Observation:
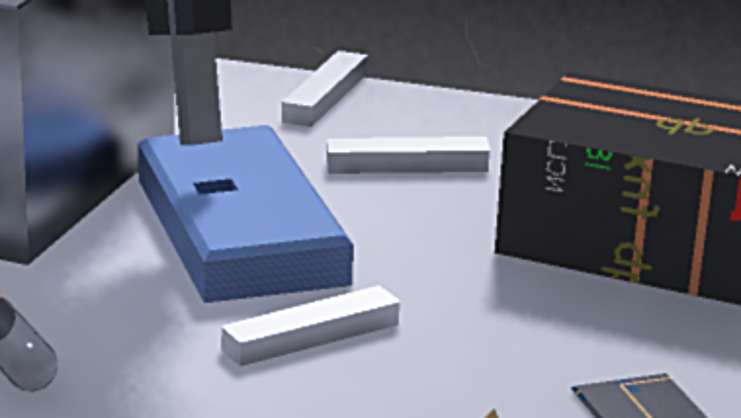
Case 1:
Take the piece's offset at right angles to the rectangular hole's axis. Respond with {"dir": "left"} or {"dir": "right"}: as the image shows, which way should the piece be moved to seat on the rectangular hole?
{"dir": "right"}
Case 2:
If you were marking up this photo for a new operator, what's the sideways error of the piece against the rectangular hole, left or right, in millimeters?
Left, 3.2 mm
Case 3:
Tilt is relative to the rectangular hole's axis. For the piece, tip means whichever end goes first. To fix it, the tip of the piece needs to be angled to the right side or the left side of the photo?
It needs to be angled to the left side.
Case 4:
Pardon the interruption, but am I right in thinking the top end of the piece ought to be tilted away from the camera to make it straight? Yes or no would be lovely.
No
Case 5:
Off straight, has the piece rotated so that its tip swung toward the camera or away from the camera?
Toward the camera
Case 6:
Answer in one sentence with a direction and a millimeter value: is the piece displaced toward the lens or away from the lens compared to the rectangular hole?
It is displaced 2.4 mm away from the lens.
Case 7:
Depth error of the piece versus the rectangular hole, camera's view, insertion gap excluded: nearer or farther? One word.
farther
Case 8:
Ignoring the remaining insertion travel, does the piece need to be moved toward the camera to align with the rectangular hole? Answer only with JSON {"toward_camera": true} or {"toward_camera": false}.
{"toward_camera": true}
